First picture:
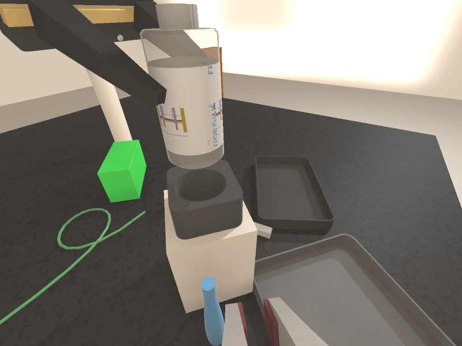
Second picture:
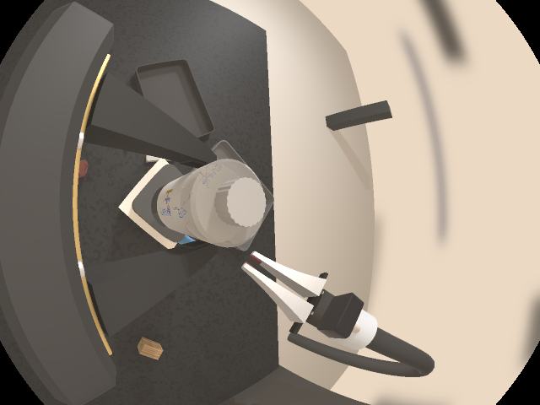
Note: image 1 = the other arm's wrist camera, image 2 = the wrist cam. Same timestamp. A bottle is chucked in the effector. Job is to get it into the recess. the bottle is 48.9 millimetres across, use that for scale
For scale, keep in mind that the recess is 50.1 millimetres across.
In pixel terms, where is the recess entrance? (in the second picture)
(172, 206)
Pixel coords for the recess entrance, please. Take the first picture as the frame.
(200, 183)
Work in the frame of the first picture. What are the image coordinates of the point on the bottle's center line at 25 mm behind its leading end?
(193, 128)
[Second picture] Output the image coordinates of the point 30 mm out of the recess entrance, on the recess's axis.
(180, 205)
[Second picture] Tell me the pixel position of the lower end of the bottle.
(180, 205)
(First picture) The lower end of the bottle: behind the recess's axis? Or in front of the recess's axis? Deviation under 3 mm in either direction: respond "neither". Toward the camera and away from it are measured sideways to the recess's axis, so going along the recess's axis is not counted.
neither
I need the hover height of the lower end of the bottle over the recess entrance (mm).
32.8
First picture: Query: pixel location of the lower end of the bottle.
(196, 154)
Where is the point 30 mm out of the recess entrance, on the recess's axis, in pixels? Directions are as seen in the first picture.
(197, 157)
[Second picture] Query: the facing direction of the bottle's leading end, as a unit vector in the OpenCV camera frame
[-0.71, 0.03, 0.71]
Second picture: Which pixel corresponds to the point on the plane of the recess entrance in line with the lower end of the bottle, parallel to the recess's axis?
(172, 206)
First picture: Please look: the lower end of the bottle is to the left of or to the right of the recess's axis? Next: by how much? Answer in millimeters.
0.4 mm left
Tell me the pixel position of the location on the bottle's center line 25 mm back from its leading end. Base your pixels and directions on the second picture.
(189, 205)
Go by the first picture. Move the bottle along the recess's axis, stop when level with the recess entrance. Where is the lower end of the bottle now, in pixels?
(200, 183)
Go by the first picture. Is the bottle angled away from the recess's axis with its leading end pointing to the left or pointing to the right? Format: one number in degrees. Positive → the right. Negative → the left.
0
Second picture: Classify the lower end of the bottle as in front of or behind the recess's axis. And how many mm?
0.6 mm in front
